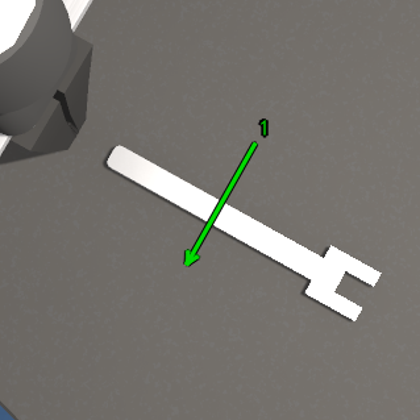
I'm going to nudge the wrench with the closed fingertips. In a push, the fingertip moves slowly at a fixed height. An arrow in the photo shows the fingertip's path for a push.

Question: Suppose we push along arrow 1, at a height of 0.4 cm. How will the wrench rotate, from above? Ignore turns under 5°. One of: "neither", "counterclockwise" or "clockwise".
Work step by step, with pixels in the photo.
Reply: The push goes from (254, 144) to (187, 263).
In the photo, it goes mostly down.
The center of mass is at (250, 232).
The push's line passes left of the center of mass.
Pushing down, left of the center of mass, turns it counterclockwise.
Answer: counterclockwise
